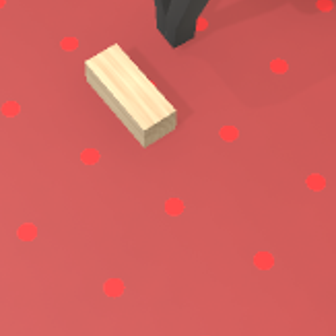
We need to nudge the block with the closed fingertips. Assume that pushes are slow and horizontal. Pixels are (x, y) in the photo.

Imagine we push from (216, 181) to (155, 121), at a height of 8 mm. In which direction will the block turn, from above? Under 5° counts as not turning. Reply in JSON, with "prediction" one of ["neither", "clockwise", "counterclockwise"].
{"prediction": "neither"}
